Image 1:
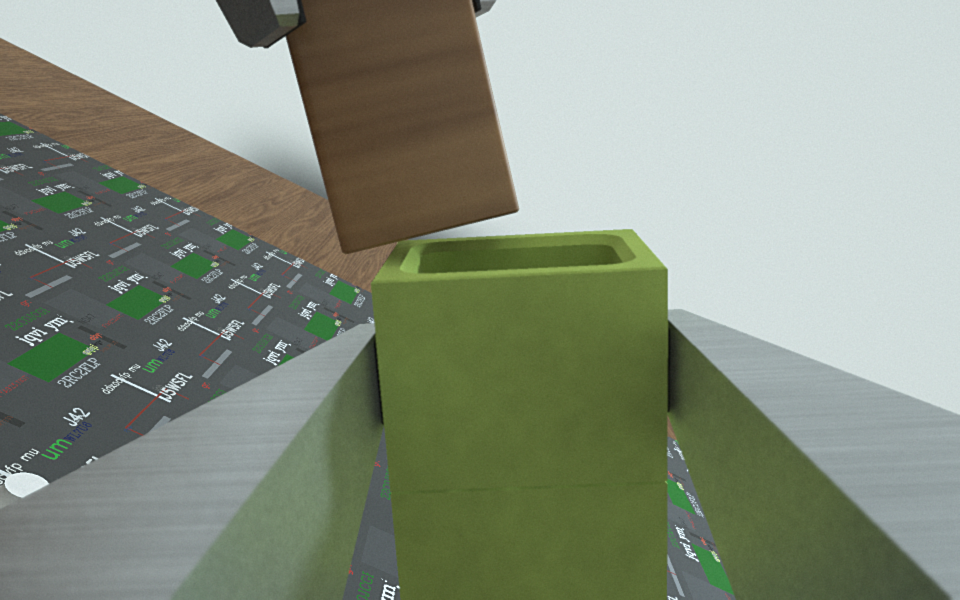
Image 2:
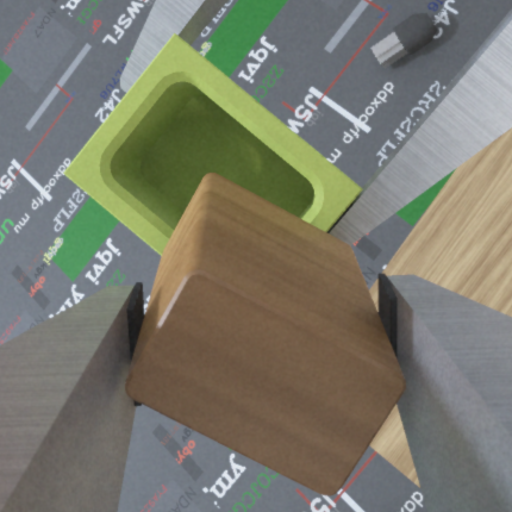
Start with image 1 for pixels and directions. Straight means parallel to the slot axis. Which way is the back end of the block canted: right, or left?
It's canted left.
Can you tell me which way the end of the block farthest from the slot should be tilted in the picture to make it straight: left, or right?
Right
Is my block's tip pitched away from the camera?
No.
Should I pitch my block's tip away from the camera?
Yes.
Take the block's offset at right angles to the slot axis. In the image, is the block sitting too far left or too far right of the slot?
Left
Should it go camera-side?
Yes.
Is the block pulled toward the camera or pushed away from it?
pushed
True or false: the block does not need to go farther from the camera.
True
